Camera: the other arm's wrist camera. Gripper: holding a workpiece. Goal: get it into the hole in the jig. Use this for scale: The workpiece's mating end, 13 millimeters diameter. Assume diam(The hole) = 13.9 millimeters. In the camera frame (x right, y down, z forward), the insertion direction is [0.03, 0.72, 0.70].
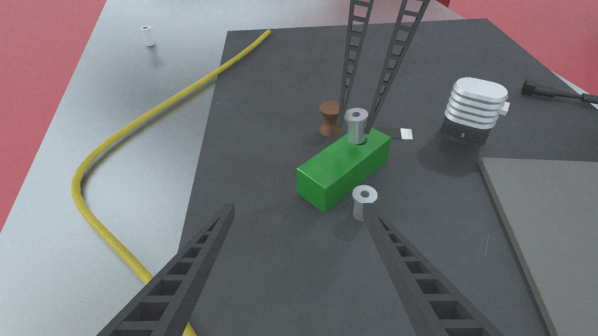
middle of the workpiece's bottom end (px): x=356, y=139
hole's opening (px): x=358, y=139
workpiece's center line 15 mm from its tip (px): x=356, y=123
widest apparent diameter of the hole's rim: 17 px
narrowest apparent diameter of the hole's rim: 11 px
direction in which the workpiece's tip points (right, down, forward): [0.14, 0.73, 0.67]
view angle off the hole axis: 51 deg
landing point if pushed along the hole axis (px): x=355, y=146
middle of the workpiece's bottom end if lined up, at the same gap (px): x=359, y=132
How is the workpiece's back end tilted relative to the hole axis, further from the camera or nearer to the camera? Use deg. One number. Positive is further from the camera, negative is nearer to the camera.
1
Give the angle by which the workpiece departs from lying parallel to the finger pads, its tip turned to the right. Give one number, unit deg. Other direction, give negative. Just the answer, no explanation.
14
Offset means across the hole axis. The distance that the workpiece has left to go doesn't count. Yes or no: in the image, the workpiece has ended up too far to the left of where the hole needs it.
Yes
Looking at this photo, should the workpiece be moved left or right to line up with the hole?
It should be moved right.
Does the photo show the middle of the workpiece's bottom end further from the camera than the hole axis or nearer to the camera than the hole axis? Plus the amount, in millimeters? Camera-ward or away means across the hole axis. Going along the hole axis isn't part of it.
8.2 mm nearer
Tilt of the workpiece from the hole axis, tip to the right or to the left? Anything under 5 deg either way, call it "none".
right
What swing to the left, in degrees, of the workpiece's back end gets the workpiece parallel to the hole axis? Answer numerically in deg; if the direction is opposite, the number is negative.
-7
